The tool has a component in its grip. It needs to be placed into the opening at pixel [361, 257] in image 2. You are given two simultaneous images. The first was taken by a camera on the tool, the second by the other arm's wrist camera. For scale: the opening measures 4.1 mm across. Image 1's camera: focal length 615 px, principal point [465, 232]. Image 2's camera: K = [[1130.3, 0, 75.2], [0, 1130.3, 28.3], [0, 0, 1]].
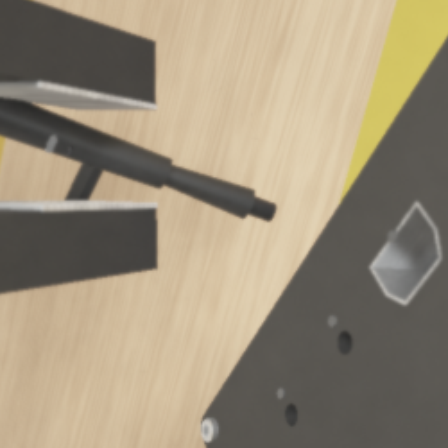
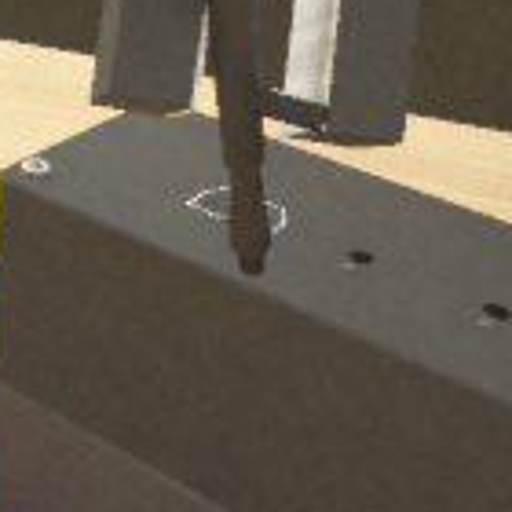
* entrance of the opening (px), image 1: [344, 342]
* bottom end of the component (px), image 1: [272, 212]
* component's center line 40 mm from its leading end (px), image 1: [14, 118]
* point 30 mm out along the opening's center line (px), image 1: [167, 355]
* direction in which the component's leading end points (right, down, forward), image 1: [0.75, 0.32, 0.58]
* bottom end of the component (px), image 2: [252, 267]
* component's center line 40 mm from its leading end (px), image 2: [232, 15]
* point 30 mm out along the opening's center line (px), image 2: [396, 74]
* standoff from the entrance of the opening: 7 mm
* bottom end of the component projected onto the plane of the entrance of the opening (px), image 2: [245, 310]
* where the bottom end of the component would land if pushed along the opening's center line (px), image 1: [303, 216]

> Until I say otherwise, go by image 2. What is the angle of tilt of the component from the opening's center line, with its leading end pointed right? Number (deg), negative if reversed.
9

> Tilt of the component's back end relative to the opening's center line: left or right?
left

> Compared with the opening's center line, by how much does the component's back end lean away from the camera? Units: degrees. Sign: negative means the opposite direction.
-15

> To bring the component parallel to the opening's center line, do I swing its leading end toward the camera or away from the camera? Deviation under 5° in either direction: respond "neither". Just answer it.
toward

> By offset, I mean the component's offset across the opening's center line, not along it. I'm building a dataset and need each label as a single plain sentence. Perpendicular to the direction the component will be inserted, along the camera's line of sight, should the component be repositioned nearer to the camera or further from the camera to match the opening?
It should be repositioned further from the camera.

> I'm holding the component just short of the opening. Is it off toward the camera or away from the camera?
It's off toward the camera.

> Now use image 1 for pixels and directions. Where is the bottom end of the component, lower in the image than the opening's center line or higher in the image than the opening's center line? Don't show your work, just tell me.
higher
